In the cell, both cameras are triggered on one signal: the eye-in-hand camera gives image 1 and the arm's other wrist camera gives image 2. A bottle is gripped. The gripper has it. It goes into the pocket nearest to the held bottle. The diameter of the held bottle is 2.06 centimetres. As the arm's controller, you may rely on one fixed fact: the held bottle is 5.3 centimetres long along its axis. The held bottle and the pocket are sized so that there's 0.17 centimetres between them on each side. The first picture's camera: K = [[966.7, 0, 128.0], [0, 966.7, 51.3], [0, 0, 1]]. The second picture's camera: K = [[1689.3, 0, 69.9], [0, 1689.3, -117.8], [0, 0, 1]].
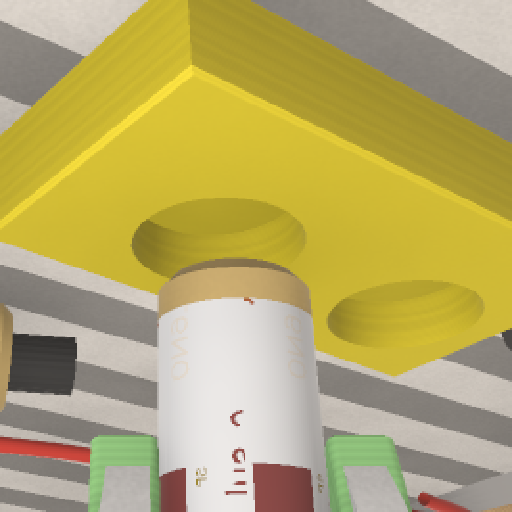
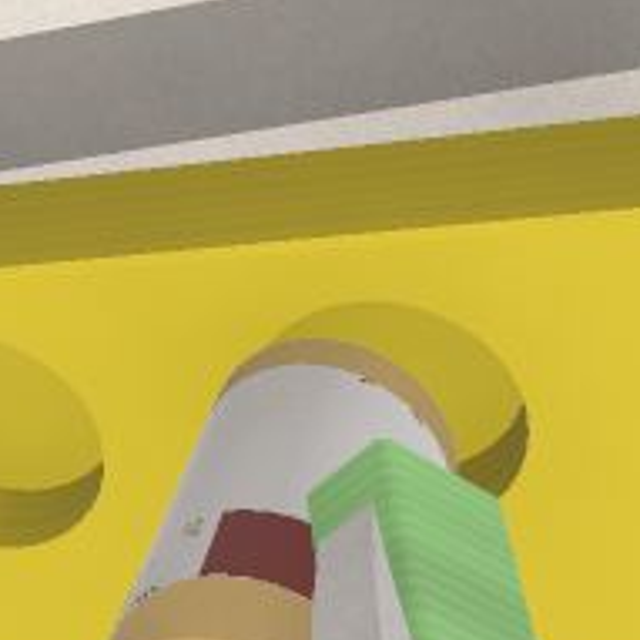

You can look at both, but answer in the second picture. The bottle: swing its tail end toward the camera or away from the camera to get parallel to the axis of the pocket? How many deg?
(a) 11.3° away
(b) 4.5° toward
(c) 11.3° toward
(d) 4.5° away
d
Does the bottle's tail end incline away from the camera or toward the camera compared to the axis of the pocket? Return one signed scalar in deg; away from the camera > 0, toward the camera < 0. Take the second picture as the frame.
-4.5
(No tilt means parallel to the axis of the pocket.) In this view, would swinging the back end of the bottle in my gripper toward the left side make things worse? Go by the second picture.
Yes
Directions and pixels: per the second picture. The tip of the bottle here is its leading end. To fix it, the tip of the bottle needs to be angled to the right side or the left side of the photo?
It needs to be angled to the left side.
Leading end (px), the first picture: [232, 280]
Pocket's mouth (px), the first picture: [218, 244]
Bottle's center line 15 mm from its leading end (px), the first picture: [238, 392]
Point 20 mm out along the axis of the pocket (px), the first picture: [228, 386]
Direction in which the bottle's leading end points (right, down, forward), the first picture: [0.01, -0.83, 0.56]
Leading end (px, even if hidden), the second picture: [335, 436]
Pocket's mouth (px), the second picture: [384, 420]
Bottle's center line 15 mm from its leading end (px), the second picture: [301, 545]
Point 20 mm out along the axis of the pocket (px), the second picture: [366, 588]
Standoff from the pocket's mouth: 3.8 mm
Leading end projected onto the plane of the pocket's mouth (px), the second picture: [340, 407]
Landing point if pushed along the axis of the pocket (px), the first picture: [230, 256]
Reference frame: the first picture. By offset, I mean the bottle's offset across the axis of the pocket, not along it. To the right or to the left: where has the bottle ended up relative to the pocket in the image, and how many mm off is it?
To the right, 1.6 mm
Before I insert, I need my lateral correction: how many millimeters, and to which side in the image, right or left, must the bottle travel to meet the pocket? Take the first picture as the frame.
1.6 mm, left
